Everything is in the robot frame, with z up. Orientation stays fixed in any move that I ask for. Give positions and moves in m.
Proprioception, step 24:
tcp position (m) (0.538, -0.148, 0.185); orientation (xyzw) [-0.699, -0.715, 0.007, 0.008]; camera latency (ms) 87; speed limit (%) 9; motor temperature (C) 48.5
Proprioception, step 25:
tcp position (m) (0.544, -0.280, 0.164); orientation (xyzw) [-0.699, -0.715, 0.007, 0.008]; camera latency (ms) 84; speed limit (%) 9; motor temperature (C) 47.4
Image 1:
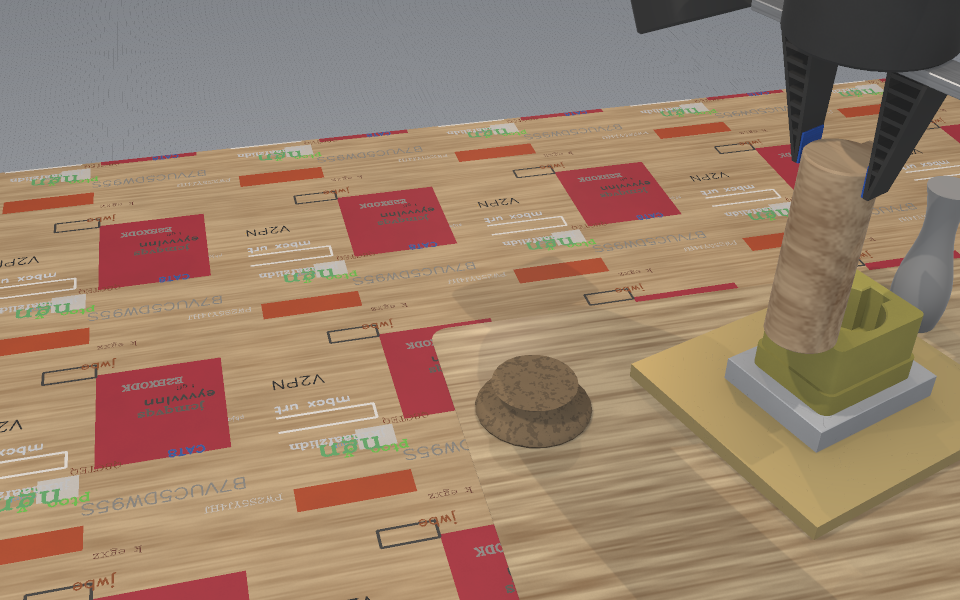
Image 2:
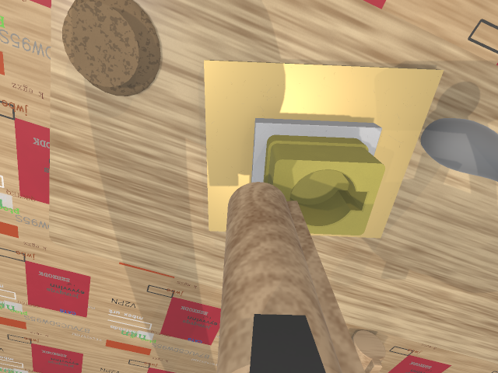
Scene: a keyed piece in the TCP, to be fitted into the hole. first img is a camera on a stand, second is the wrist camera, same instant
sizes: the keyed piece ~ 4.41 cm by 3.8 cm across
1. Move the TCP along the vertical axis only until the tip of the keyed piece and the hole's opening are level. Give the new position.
(0.544, -0.280, 0.161)
